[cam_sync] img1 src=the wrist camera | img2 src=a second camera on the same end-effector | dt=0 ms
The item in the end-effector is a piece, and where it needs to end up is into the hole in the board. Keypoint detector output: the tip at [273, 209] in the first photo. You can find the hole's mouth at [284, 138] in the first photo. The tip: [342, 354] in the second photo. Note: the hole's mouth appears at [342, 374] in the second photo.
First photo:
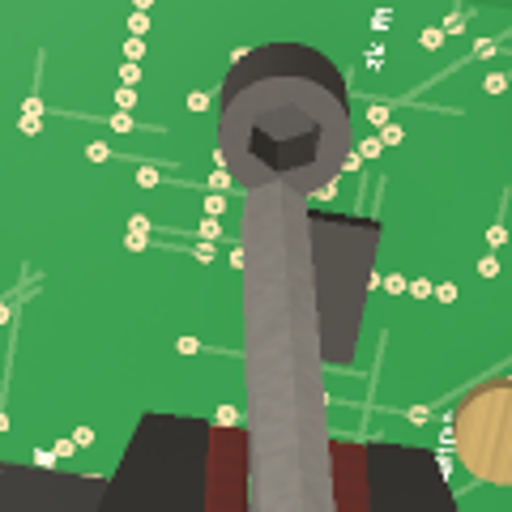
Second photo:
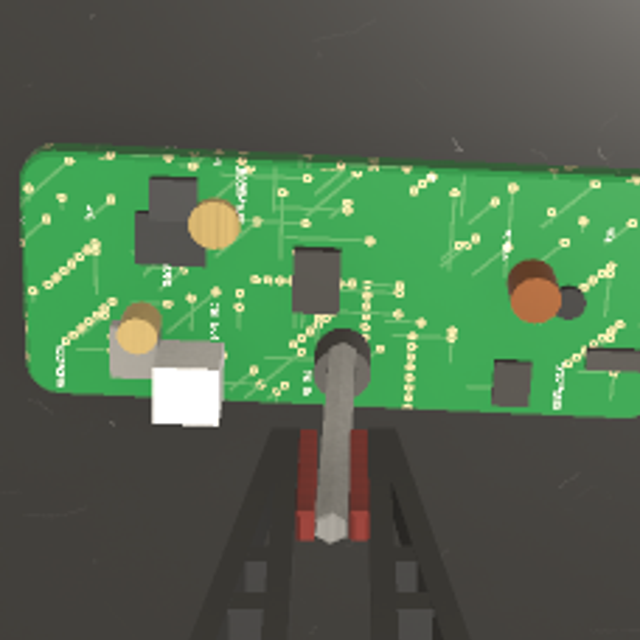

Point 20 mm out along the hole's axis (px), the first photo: [289, 276]
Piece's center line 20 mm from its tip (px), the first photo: [282, 359]
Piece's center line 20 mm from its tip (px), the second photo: [337, 431]
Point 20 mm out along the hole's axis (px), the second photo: [339, 453]
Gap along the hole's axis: 1.6 mm
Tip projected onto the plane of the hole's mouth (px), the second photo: [342, 349]
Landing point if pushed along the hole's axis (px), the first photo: [273, 199]

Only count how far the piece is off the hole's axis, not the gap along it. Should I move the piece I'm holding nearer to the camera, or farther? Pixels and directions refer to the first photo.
I should move it nearer.

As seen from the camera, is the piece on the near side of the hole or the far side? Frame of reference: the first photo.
far

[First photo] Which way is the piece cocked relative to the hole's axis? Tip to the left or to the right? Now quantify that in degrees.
Left, 1 degree

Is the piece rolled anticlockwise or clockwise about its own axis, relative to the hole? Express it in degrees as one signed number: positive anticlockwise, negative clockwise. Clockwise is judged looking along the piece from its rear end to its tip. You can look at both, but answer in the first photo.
0

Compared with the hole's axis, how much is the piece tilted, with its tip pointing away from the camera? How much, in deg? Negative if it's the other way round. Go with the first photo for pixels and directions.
-1
